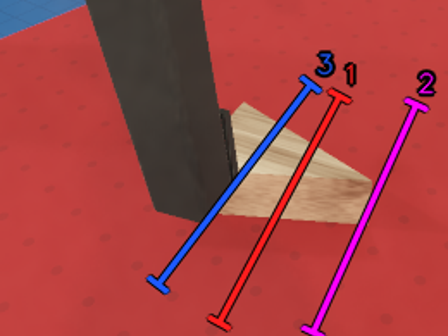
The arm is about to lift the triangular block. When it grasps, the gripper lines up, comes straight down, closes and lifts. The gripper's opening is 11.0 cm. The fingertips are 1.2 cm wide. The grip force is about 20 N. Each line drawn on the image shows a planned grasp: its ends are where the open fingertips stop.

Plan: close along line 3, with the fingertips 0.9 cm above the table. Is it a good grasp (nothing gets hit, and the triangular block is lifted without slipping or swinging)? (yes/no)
yes
